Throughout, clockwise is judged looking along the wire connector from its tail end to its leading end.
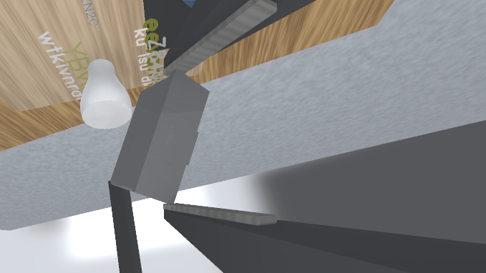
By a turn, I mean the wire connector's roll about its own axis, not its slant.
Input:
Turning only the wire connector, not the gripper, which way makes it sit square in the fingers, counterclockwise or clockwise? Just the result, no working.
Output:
Counterclockwise
